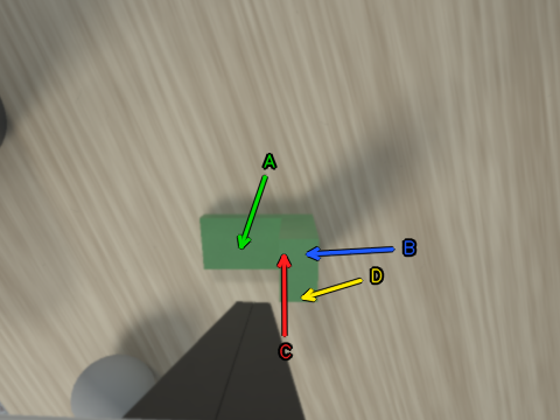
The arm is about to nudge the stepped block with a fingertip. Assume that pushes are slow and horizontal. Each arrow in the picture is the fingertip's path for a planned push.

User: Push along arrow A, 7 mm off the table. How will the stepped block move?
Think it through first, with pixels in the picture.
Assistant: The push goes from (265, 177) to (241, 246).
In the picture, it goes mostly down.
The center of mass is at (278, 248). Projected to the push's height, it's at (279, 241).
The push's line passes left of the center of mass.
Pushing down, left of the center of mass, turns it counterclockwise.
Answer: It slides, and turns counterclockwise by about 45° (seen from above).
